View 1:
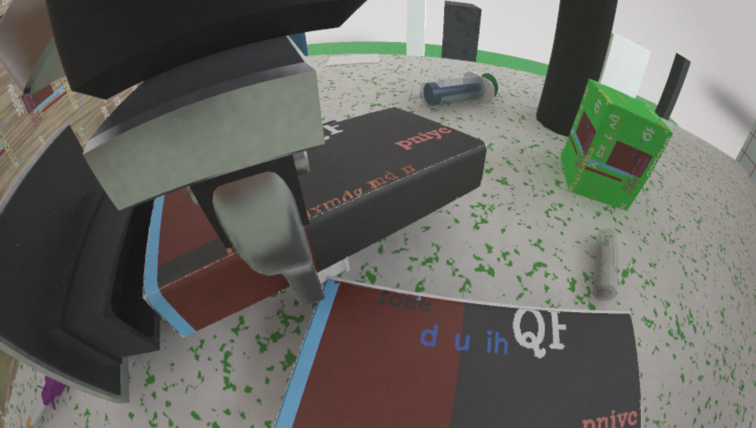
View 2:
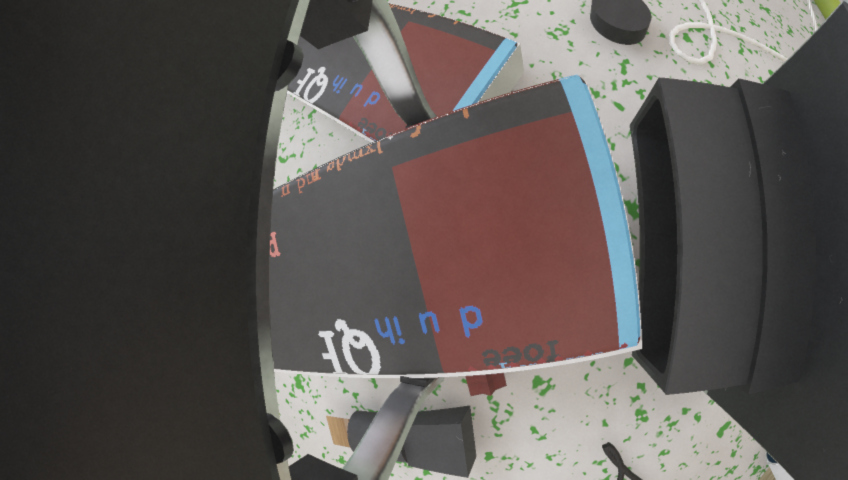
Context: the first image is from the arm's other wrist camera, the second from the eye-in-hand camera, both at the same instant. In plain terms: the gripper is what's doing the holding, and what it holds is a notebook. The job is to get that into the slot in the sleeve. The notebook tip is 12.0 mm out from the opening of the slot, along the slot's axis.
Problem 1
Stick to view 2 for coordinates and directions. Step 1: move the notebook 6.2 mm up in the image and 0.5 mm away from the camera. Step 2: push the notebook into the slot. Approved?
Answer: Not yet. That move goes the wrong way. Tilt the notebook's tail end 13 degrees up in the image and 2 degrees towards the camera, pivoting on its tip. Twist it 9 degrees counterclockwise, as seen from its tail end. Move the notebook 6.2 mm down in the image and 0.5 mm away from the camera. Then push it straight in.

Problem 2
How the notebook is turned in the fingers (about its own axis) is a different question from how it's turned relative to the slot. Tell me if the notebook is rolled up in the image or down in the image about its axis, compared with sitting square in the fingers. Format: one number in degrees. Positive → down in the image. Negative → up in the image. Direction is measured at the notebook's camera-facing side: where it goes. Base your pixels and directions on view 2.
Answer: 9
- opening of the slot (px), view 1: (144, 251)
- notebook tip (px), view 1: (162, 253)
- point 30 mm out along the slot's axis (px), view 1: (203, 230)
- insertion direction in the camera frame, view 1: [-0.93, 0.29, -0.23]
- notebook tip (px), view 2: (615, 209)
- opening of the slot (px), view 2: (656, 235)
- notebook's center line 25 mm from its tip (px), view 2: (521, 231)
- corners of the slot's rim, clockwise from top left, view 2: (656, 93), (662, 378), (635, 349), (632, 129)
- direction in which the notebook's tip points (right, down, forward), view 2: [0.89, -0.22, -0.39]
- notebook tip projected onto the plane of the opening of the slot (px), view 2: (657, 210)
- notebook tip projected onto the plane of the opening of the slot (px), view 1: (140, 261)

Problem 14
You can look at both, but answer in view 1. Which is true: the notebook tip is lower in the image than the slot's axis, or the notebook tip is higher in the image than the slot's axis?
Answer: lower

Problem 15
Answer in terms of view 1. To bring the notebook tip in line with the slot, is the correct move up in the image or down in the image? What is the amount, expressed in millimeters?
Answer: 3.3 mm up
